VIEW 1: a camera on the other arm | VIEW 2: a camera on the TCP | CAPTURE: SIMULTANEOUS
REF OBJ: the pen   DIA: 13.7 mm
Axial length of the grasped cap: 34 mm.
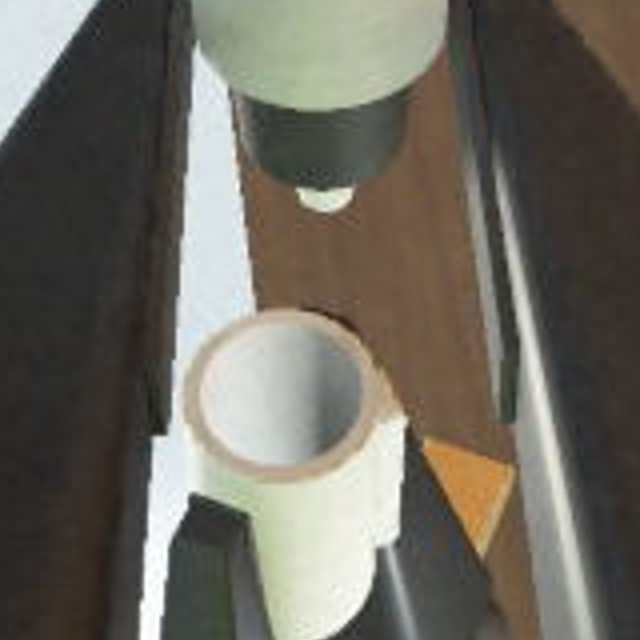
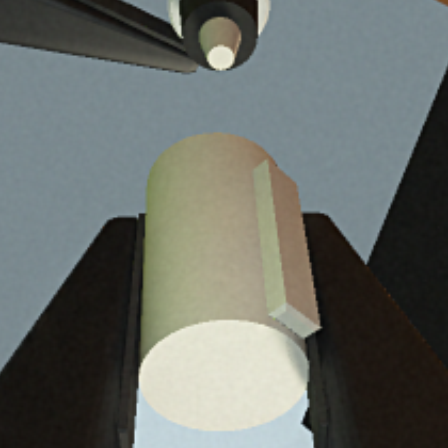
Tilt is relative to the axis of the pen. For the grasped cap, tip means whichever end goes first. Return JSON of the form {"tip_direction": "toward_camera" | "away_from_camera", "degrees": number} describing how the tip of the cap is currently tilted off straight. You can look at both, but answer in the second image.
{"tip_direction": "toward_camera", "degrees": 1.9}
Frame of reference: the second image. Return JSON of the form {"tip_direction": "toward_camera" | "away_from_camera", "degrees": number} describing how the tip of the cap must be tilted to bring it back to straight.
{"tip_direction": "away_from_camera", "degrees": 1.9}
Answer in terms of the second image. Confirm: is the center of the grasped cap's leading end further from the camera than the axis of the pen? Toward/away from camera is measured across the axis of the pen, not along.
yes
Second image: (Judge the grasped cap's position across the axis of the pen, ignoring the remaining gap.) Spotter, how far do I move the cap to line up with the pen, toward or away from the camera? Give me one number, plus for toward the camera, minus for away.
+4.4 mm
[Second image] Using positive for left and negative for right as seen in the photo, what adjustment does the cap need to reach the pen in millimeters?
-1.6 mm
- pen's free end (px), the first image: [326, 190]
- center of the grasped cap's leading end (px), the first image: [281, 391]
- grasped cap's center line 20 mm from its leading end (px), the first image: [285, 499]
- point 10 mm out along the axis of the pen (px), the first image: [328, 269]
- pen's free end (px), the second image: [220, 58]
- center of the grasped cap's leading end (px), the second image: [214, 187]
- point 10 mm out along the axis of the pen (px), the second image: [222, 89]
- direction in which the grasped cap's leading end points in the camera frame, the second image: [-0.06, -0.67, 0.74]
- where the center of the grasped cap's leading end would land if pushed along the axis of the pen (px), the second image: [211, 83]
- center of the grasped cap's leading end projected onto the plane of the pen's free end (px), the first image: [266, 187]
